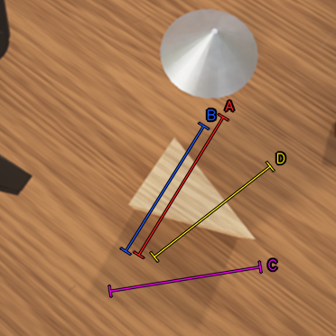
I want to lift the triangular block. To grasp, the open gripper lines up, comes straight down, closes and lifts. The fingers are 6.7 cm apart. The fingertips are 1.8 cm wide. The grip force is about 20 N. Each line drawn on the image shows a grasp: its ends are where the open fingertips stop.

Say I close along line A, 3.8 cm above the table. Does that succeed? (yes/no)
no
